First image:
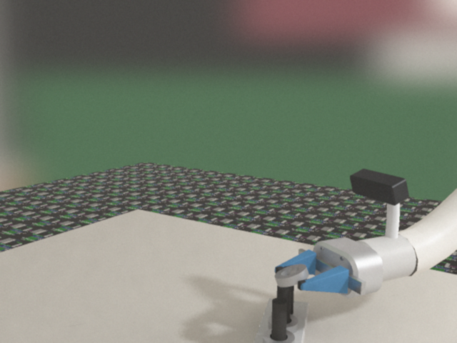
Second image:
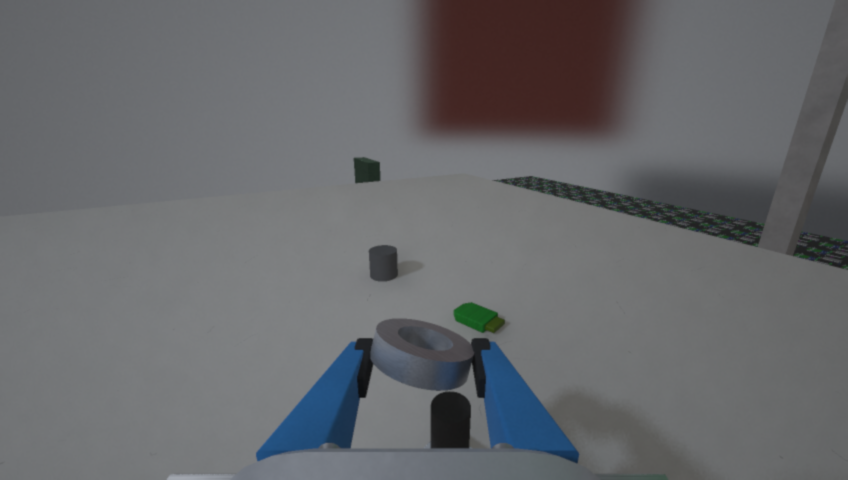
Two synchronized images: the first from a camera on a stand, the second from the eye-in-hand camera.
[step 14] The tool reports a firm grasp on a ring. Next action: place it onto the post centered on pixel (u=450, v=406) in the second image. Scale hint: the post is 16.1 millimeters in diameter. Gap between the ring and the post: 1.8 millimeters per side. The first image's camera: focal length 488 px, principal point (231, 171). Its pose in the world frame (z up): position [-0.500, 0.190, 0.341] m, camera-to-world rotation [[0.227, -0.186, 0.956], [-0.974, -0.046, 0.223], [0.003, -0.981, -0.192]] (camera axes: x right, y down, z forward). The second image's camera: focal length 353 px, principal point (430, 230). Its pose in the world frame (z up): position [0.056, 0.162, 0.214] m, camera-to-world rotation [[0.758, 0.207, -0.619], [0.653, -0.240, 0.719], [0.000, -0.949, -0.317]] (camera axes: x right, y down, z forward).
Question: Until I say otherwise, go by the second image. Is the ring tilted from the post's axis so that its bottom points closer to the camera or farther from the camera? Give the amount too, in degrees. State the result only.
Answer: closer, 15°
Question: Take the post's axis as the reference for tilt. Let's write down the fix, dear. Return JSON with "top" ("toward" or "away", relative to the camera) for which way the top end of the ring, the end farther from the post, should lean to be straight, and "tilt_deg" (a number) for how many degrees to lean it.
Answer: {"top": "toward", "tilt_deg": 15}
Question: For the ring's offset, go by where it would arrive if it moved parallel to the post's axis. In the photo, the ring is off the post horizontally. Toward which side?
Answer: The left side
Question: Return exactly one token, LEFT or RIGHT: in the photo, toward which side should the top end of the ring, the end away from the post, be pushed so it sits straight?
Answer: LEFT
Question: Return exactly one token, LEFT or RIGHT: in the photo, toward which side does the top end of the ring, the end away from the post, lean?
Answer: RIGHT
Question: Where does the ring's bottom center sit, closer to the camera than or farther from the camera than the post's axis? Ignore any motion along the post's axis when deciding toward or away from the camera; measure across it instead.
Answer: closer
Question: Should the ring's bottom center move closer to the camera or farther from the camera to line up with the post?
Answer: farther
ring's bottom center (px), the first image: (293, 279)
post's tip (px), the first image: (279, 300)
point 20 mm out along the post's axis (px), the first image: (280, 283)
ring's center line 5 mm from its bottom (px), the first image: (291, 275)
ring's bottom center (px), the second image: (419, 363)
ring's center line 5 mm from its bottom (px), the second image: (422, 349)
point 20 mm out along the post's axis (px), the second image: (451, 364)
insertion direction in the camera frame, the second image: [0.00, 0.95, 0.32]
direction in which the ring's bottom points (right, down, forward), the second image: [-0.24, 0.97, 0.05]
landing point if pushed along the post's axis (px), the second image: (419, 423)
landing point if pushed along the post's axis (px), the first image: (292, 303)
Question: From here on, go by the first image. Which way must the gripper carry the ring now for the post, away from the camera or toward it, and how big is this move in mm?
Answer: Away from the camera, 5.3 mm.
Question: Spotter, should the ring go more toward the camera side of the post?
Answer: No
